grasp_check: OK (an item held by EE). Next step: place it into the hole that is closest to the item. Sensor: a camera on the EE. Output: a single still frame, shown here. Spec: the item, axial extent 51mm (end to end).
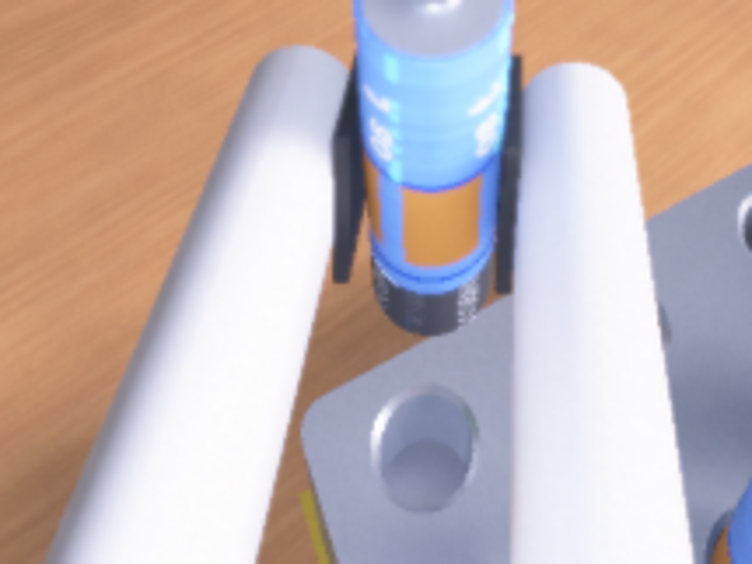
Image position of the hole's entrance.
[425, 445]
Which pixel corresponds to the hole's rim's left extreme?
[377, 448]
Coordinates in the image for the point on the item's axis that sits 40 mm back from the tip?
[433, 65]
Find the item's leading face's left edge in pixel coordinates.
[372, 275]
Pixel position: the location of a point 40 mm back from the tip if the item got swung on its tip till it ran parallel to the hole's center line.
[433, 65]
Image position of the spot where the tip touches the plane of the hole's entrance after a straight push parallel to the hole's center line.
[431, 457]
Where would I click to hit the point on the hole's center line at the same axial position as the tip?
[424, 259]
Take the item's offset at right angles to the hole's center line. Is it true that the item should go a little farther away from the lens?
Yes
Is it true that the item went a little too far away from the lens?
No
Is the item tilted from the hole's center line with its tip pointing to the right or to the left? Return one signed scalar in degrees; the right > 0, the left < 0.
0.0
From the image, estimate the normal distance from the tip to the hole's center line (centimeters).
0.18 cm
